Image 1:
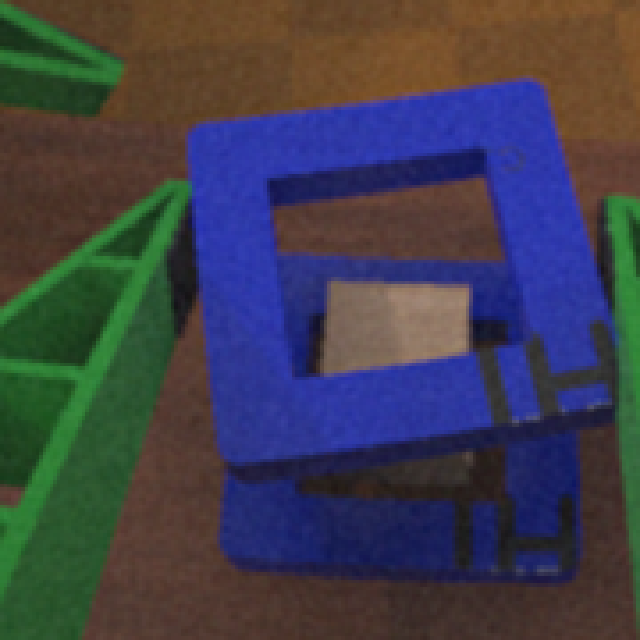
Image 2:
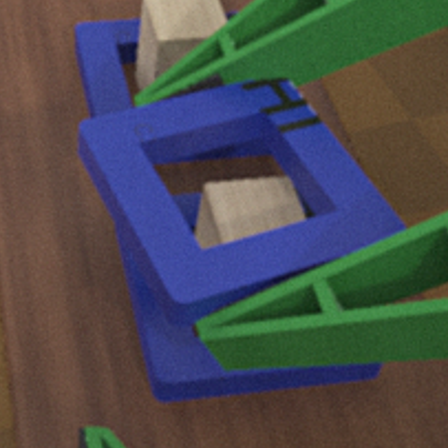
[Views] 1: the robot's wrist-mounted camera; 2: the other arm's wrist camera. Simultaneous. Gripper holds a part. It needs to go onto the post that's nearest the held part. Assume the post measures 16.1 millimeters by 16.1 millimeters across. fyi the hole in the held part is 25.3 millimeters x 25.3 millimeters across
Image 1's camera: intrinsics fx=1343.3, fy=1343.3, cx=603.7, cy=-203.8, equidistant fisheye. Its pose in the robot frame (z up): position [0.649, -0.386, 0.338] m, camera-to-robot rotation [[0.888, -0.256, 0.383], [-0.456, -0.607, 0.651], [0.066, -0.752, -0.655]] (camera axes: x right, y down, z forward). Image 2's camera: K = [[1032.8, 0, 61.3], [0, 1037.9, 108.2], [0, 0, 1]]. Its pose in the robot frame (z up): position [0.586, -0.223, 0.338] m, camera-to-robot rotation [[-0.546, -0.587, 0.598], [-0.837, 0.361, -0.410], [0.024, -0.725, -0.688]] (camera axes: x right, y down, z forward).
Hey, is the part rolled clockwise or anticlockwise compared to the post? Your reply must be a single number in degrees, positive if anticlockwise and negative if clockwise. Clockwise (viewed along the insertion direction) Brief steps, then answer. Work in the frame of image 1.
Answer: Across its bottom, its midline runs from (210,312) to (580,255)
Matched to the post, that would run from (210,275) to (586,291)
So it's rolled about 13° anticlockwise
So: 13
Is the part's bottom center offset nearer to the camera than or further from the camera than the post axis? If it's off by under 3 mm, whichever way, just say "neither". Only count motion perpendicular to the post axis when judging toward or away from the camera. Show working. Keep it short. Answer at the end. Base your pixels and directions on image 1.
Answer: Image 1: bottom at (396,286), post at (395,346)
Image 2: bottom at (230,201), post at (258,213)
Let g be the gap along the axis, d the offset away from image 1's camera, and s the offset to the right in image 1
s ≈ 1.0 mm
In image 1 it looks 6.7 mm out along the axis: 0.43 g + 0.9 d - 0.01 s = 6.7
In image 2 it looks 0.7 mm out along the axis: 0.67 g - 0.43 d + 0.6 s = 0.7
Solving: g = 3.8 mm, d = 5.7 mm
So: further
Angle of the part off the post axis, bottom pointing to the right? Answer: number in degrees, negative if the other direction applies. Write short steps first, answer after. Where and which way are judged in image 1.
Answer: Bottom at (396,286)
10 mm back along its center line: (391,243)
If it were straight, that would be at (391,243)
The difference has a component of 0.7 px to the right
At about 9.43 px/mm, that's 0.7 / 9.43 = 0.1 mm
Its upper end leans asin(0.1 / 10) = 1° that way, so its bottom points to the left
So: -1
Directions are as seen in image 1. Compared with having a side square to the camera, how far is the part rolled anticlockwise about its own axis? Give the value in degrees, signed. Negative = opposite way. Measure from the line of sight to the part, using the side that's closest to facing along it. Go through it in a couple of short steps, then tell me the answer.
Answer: Across its bottom, its midline runs from (210,312) to (580,255)
Square to the camera, that would run from (209,300) to (583,267)
So it's rolled about 4° anticlockwise
So: 4
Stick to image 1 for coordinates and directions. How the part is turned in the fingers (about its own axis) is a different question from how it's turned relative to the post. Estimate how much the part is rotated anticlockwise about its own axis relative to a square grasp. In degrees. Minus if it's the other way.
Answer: 13
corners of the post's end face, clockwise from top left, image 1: (329,281), (468,286), (465,413), (318,407)
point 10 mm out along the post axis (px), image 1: (389,306)
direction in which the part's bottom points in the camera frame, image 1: [-0.08, 0.75, 0.66]
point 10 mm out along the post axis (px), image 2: (267,174)
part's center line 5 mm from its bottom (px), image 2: (234,182)
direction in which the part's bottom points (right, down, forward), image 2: [-0.03, 0.73, 0.68]
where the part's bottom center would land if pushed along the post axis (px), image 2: (227,215)
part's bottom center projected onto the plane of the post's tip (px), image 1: (398,301)
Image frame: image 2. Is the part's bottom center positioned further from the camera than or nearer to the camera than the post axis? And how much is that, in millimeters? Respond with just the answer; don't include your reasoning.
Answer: 2.3 mm nearer
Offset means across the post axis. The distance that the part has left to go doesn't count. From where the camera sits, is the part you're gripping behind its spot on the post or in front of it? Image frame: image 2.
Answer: In front
